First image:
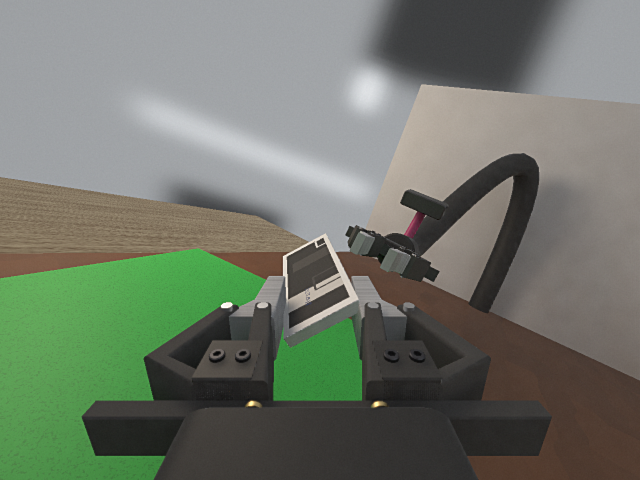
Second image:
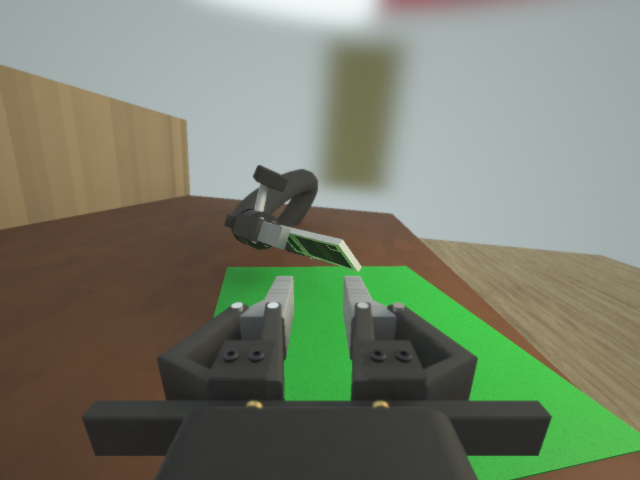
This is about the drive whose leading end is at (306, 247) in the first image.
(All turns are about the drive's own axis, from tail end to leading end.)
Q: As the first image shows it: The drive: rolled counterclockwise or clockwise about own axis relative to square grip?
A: counterclockwise
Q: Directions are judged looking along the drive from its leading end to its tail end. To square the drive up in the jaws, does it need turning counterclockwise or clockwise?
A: counterclockwise
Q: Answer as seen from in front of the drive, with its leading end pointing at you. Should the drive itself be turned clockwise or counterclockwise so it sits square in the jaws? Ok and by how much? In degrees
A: counterclockwise, 27.5 degrees
